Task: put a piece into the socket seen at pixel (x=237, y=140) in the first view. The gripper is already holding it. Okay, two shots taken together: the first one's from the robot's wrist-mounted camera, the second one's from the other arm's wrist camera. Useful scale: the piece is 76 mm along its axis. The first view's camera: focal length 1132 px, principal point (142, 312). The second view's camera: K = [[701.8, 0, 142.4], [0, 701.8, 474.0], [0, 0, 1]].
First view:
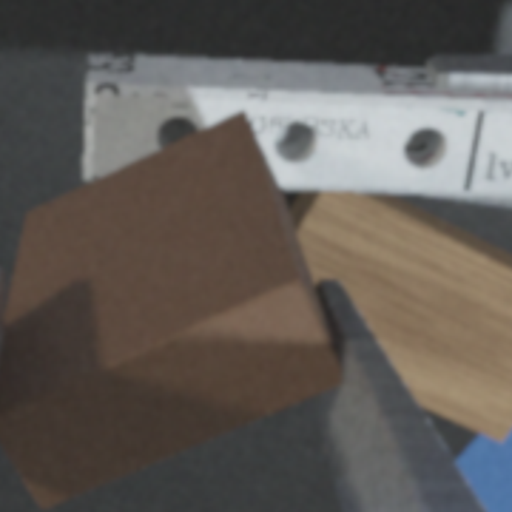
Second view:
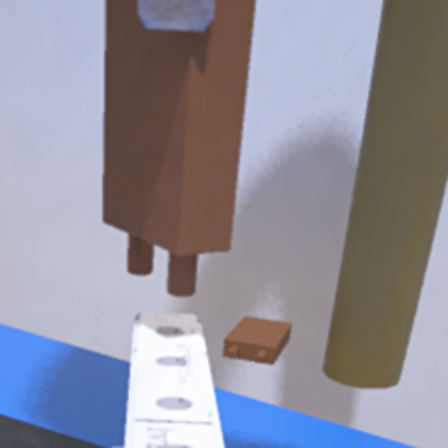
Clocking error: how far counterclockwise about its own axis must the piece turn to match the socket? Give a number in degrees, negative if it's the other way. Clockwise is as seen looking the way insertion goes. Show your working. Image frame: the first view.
Across its tip, its midline runs from (79, 208) to (225, 139)
Matched to the socket, that would run from (69, 171) to (232, 177)
So it's rolled about 29° counterclockwise
Answer: -29
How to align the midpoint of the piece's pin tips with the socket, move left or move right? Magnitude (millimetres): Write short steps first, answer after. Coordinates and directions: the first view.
Tip at (151, 174), socket at (237, 140)
Gap along the axis ≈ 10.9 mm
Pushed straight in, it lands at (150, 154)
Its miss has a component of 88.5 px left
Scale that way ≈ 5.54 px/mm
Offset = 88.5 / 5.54 = 16.0 mm
Answer: right, 16.0 mm
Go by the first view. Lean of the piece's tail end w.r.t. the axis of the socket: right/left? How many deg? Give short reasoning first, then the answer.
Tip at (151, 174)
50 mm back along its center line: (158, 301)
If it were straight, that would be at (158, 301)
The difference has a component of 0.0 px right
At about 7.49 px/mm, that's 0.0 / 7.49 = 0.0 mm
Its tail end leans asin(0.0 / 50) = 0° that way
Answer: 0°
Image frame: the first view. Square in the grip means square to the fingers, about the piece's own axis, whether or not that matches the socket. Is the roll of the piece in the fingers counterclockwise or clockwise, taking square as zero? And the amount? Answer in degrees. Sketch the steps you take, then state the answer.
Across its tip, its midline runs from (79, 208) to (225, 139)
Square in the fingers, that would run from (69, 171) to (232, 177)
So it's rolled about 29° counterclockwise
Answer: counterclockwise, 29°
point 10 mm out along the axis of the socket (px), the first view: (242, 158)
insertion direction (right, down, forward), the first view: [-0.01, -0.45, 0.89]
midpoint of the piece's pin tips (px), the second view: (159, 283)
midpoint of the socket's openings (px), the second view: (170, 345)
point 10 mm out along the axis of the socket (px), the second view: (173, 304)
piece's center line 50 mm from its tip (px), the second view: (171, 56)
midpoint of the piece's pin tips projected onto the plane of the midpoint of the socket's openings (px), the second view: (157, 324)
